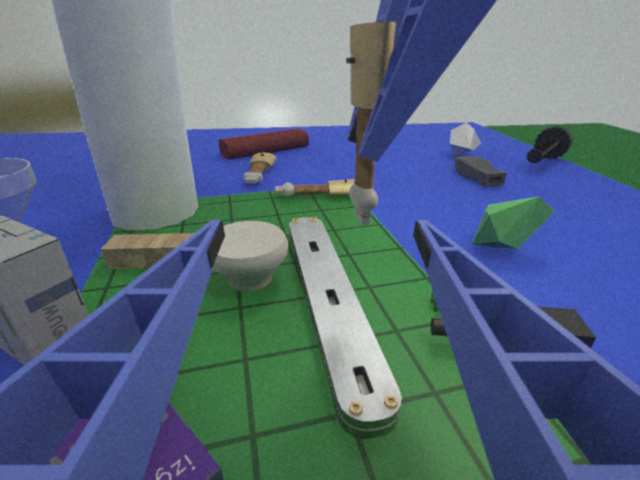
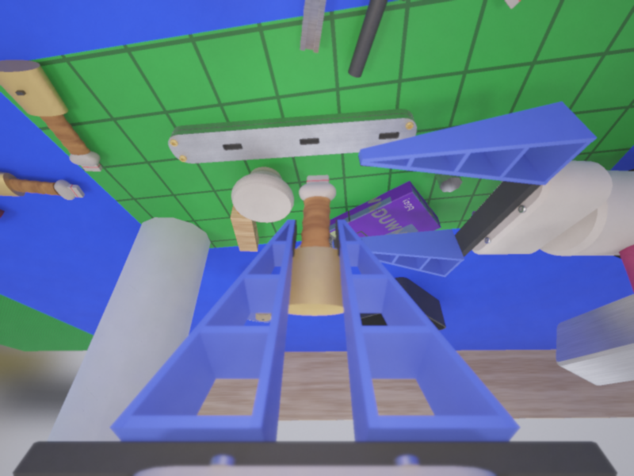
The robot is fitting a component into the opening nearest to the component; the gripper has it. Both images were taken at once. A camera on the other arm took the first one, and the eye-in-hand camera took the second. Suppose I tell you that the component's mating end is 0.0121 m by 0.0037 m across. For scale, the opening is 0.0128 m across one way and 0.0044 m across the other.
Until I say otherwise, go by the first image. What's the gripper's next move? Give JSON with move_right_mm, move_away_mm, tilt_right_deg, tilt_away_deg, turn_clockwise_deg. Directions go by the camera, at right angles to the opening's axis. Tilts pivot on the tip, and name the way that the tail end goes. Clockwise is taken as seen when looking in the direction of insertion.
{"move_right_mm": -12.8, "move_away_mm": 3.0, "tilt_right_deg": 1, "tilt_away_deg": -2, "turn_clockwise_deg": 1}

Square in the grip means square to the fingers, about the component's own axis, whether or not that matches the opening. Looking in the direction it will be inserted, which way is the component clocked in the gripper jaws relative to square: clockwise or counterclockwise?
Counterclockwise

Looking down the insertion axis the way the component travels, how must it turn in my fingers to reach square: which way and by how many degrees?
Clockwise, 5 degrees
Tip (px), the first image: [362, 219]
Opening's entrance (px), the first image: [332, 296]
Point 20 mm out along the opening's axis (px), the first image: [333, 265]
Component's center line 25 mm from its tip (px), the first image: [364, 165]
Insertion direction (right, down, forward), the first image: [0.00, 0.87, 0.49]
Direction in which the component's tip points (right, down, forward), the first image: [0.01, 0.89, 0.45]
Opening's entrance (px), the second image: [309, 141]
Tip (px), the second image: [318, 177]
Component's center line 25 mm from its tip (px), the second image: [316, 212]
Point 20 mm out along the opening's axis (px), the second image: [309, 161]
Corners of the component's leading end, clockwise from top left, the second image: [307, 175], [328, 175], [328, 179], [308, 180]
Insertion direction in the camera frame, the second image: [-0.01, -0.82, 0.57]
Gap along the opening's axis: 47.5 mm
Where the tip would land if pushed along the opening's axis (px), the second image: [317, 126]
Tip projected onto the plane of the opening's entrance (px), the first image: [356, 301]

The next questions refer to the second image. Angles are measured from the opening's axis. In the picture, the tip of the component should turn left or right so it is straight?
left

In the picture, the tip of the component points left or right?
right
